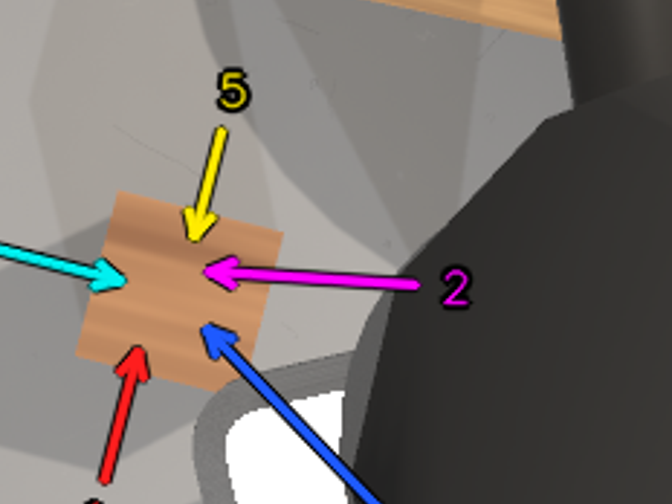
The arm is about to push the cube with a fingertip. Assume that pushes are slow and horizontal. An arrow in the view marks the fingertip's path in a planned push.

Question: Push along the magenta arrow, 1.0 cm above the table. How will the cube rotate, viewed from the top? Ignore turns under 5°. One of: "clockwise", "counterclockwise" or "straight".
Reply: counterclockwise
